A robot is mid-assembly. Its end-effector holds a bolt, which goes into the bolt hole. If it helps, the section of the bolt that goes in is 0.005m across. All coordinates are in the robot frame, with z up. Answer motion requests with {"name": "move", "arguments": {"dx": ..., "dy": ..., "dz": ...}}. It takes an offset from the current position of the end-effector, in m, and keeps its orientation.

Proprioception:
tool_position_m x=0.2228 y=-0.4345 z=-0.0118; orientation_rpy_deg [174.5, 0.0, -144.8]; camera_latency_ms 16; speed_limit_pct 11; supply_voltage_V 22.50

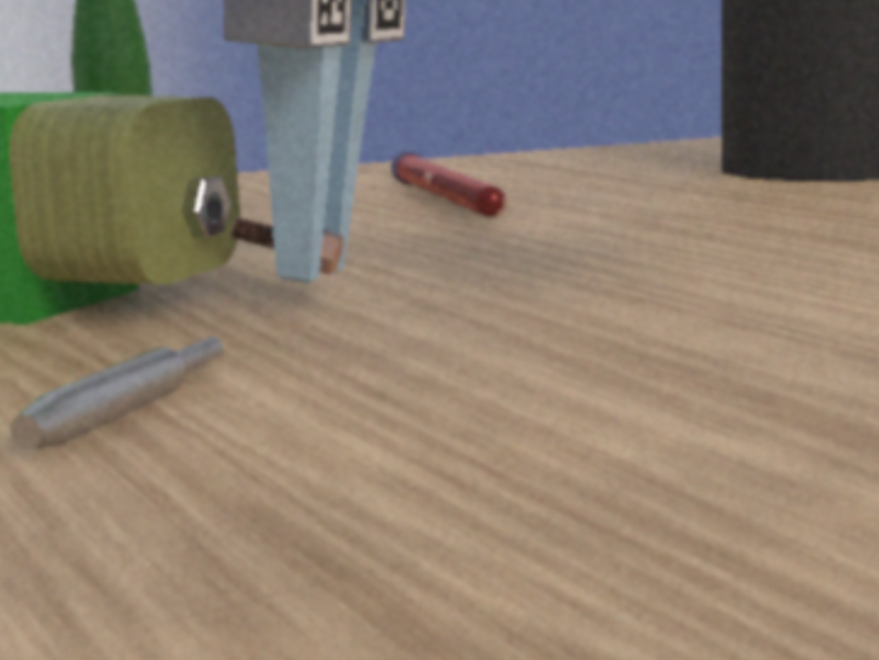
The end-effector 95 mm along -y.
{"name": "move", "arguments": {"dx": 0.0000, "dy": -0.0950, "dz": 0.0000}}
